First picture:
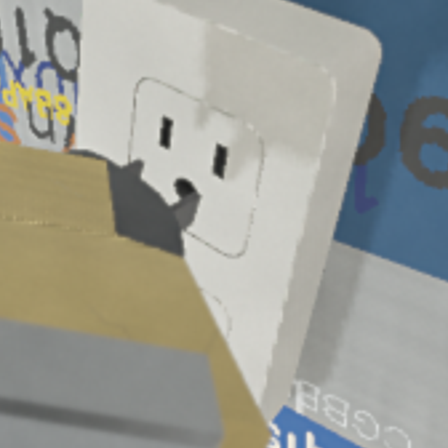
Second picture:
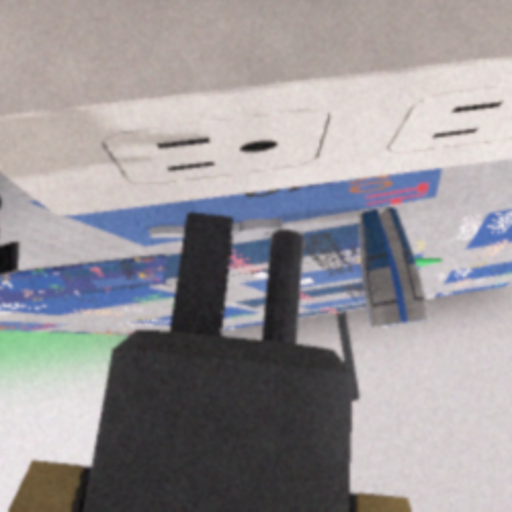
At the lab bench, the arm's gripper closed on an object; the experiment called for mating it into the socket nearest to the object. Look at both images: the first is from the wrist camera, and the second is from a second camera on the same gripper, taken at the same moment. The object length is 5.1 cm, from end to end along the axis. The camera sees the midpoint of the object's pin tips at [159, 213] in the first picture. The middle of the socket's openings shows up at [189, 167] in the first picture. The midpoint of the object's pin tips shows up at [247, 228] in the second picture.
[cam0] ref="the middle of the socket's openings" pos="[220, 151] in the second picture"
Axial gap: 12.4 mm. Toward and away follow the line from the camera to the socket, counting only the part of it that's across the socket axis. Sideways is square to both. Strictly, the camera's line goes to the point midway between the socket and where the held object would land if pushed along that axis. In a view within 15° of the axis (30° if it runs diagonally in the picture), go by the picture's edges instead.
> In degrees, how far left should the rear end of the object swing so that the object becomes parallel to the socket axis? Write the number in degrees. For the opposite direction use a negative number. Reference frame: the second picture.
-13
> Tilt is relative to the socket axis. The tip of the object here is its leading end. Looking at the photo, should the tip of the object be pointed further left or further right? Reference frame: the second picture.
It should be pointed further left.
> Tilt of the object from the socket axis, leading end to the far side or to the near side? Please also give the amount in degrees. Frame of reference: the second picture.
1° to the far side
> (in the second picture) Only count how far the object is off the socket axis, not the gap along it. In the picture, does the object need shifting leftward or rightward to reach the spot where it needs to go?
It needs shifting leftward.
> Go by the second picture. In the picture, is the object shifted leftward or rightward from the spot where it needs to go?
It's shifted rightward.
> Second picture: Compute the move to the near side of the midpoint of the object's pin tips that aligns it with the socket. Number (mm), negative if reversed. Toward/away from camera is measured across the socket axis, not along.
-2.3
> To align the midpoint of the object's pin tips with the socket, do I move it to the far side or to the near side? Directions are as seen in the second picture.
Far side
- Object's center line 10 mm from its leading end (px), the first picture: [128, 231]
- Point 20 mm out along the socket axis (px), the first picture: [125, 216]
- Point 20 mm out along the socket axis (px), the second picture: [235, 288]
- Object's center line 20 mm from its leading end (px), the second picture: [230, 383]
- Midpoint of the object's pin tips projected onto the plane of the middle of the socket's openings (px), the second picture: [237, 144]
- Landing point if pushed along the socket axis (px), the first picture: [197, 183]
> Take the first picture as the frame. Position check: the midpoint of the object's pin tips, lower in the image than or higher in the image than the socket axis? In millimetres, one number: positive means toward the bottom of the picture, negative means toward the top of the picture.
3.3
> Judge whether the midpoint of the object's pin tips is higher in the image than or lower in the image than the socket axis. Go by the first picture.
Lower
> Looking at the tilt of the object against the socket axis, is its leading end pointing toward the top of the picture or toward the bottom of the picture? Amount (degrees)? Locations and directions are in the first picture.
6° down
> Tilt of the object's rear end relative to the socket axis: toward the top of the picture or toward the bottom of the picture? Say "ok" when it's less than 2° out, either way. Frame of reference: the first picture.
Up
